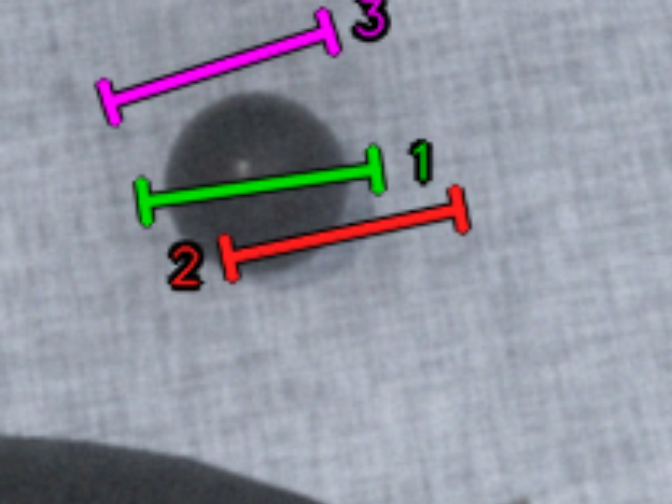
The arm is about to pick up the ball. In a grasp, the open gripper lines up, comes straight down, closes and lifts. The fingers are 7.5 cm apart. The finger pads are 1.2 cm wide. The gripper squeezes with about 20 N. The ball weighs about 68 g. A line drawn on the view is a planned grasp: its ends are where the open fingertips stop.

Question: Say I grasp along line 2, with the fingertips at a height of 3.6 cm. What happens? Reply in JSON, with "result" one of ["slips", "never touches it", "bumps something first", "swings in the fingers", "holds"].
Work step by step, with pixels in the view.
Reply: Open fingertips: (228, 258) and (459, 209)
Way in: a finger hits the ball at (219, 228).
Answer: {"result": "bumps something first"}
